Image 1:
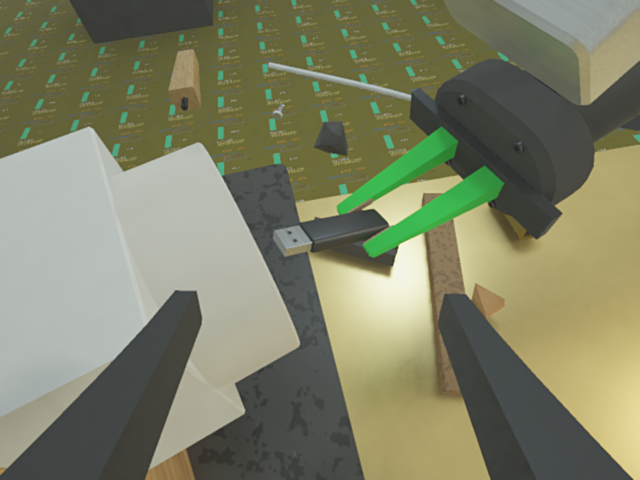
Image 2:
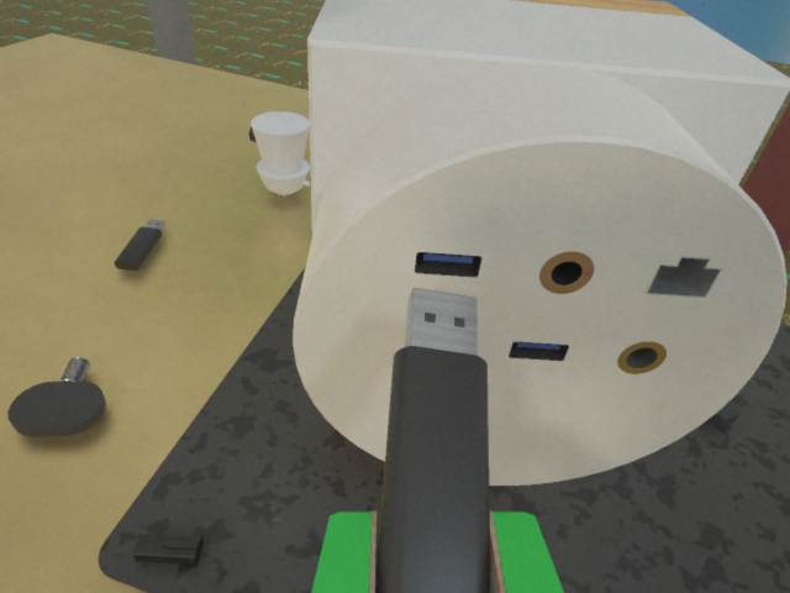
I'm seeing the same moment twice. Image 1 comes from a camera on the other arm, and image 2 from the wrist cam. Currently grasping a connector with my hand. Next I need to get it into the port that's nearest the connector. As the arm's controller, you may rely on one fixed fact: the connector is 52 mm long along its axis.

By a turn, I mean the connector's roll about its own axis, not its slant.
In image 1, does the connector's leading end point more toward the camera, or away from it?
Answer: toward
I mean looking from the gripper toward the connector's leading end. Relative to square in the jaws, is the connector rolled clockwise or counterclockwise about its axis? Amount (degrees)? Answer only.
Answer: clockwise, 11 degrees
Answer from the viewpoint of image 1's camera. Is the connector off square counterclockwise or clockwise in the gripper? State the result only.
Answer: counterclockwise
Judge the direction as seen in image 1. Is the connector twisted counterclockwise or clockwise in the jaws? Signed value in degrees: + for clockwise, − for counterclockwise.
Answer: -11
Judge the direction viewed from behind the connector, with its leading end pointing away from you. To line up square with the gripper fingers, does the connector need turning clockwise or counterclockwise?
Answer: counterclockwise
